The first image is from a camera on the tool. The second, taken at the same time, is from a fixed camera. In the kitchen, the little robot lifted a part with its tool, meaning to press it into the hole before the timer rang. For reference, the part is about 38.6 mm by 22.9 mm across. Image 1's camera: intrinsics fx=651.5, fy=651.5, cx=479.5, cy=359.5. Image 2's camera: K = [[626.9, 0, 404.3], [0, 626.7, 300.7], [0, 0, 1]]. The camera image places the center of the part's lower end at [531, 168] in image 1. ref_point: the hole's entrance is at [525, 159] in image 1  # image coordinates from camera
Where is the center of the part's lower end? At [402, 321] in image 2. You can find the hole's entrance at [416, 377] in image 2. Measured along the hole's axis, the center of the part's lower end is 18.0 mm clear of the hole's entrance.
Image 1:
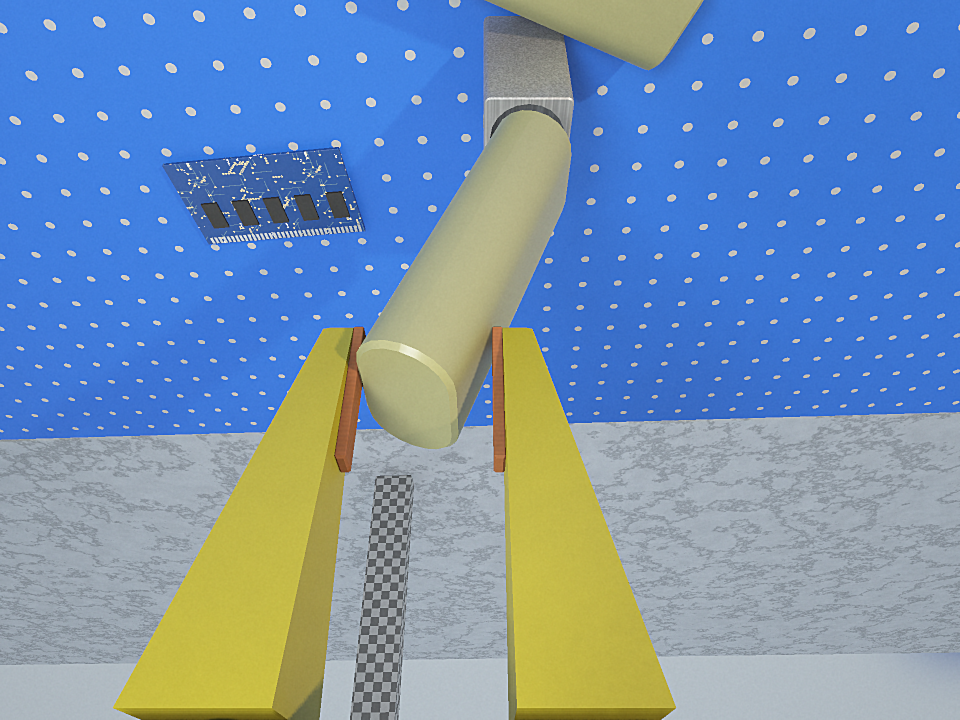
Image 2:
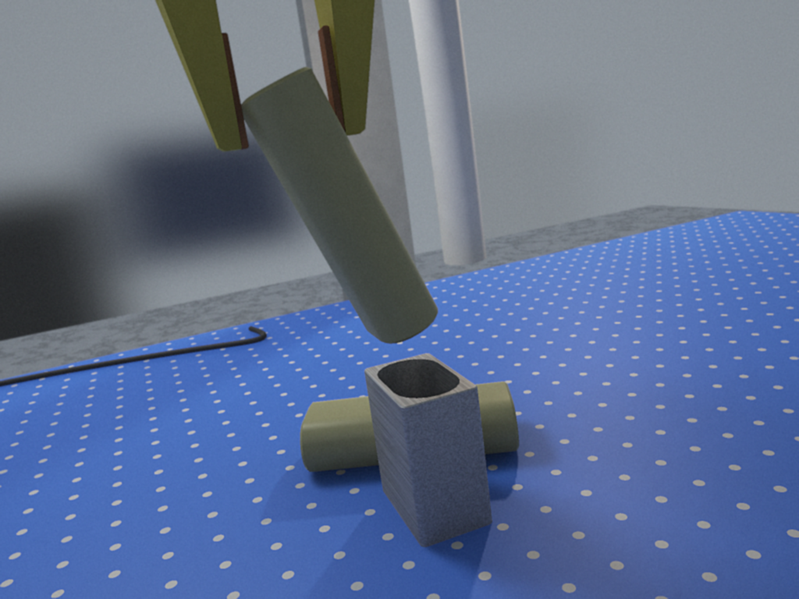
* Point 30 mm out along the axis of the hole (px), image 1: [529, 221]
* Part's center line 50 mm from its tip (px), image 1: [470, 282]
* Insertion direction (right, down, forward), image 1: [0.00, -0.80, 0.60]
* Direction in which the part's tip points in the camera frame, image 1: [0.35, -0.74, 0.57]
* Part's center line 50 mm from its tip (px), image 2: [333, 197]
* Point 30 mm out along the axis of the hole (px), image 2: [405, 294]
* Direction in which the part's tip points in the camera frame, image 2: [0.45, 0.83, 0.33]
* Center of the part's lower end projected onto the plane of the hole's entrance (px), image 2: [408, 368]
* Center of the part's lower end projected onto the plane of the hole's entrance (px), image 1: [529, 132]
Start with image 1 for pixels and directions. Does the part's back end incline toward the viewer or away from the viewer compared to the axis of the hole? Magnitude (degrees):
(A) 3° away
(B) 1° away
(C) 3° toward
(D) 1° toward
C
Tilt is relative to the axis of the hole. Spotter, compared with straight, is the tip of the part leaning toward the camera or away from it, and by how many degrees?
Away from the camera, 3°
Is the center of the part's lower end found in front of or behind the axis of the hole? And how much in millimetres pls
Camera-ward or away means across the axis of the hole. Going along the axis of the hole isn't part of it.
In front, 9.6 mm
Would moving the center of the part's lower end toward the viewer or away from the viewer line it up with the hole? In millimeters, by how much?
Away, 9.6 mm
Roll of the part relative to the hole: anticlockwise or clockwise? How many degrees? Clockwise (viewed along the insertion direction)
0°
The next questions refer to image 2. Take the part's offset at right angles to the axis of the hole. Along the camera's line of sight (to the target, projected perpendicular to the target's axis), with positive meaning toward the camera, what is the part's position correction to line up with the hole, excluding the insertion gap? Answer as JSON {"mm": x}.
{"mm": 9.4}
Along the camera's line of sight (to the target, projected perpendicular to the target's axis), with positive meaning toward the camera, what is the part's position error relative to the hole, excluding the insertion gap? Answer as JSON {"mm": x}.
{"mm": -9.4}
